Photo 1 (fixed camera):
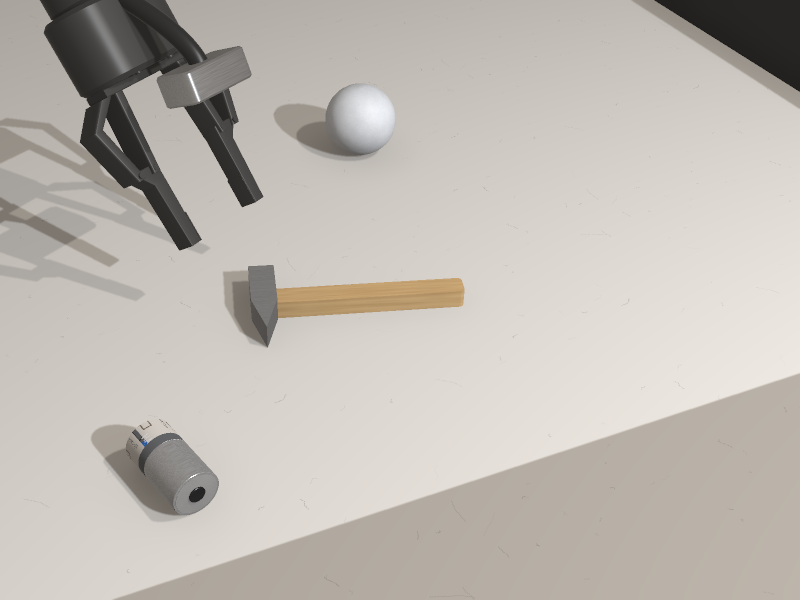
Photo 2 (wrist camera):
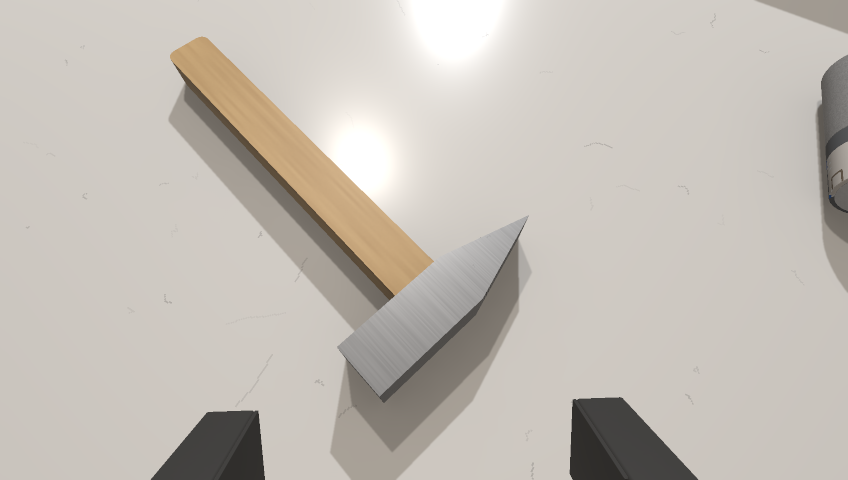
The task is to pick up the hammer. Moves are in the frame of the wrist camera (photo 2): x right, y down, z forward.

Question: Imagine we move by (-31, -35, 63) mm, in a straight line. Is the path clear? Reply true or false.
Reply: false

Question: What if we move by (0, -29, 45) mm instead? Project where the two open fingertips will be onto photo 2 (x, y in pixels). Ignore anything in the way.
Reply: (313, 287) and (525, 280)

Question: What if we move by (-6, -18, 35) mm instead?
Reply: (281, 330) and (510, 323)
